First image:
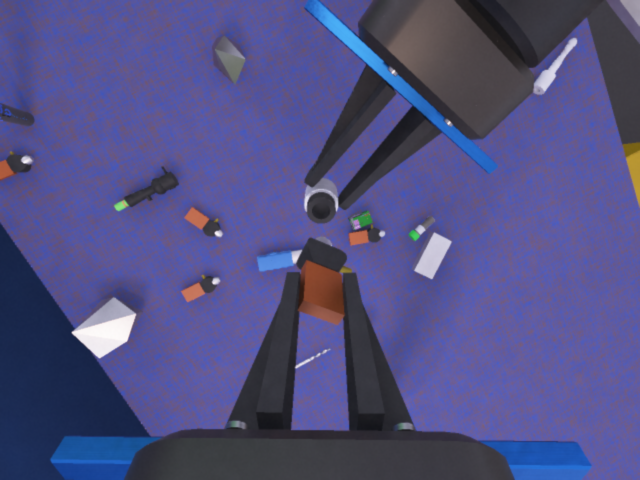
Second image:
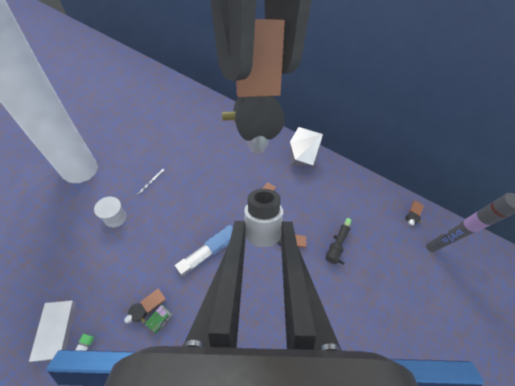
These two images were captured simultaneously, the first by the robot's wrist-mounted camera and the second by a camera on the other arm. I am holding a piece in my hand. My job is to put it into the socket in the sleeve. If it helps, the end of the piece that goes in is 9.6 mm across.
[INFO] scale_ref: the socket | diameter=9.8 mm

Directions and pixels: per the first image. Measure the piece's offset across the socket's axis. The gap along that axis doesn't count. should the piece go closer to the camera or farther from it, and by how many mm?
closer to the camera, 5.0 mm

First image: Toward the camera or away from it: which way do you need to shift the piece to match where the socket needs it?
Toward

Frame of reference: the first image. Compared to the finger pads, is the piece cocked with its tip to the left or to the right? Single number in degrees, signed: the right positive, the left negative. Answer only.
0
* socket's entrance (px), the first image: (321, 211)
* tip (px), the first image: (321, 241)
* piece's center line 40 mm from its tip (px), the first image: (321, 297)
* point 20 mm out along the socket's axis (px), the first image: (320, 230)
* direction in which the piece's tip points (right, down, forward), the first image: [0.01, -0.53, 0.85]
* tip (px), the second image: (257, 150)
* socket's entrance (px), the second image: (264, 197)
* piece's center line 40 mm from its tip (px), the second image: (258, 48)
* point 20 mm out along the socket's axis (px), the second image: (265, 159)
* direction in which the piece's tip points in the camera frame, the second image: [-0.01, 0.82, 0.57]
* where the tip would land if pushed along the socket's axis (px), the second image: (257, 192)
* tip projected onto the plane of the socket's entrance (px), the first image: (321, 219)

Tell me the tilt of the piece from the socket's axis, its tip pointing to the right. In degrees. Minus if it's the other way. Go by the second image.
0
